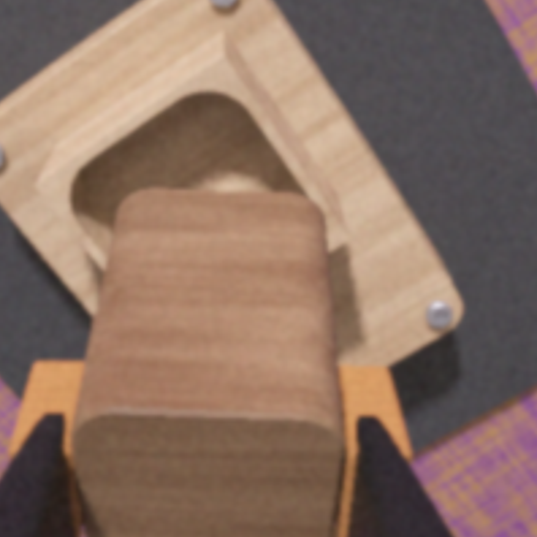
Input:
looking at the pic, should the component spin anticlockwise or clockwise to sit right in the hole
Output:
anticlockwise
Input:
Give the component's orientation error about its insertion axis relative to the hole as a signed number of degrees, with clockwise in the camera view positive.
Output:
36°
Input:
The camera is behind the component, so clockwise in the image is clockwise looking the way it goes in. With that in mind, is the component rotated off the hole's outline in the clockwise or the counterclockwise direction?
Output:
It's rotated off in the clockwise direction.
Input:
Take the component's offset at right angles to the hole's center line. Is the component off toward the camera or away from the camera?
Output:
toward the camera
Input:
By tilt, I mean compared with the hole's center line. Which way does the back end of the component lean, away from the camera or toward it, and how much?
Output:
Away from the camera, 11 degrees.
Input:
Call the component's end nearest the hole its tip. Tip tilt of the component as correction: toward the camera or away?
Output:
As correction, the tip should be tilted 11° away from the camera.
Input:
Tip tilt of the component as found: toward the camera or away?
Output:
As found, the tip is tilted 11° toward the camera.
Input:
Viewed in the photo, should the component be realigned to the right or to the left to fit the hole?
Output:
Left
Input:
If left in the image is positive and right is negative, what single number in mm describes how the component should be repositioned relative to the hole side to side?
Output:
+4.8 mm
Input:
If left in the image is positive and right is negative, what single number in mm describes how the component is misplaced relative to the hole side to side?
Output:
-4.8 mm
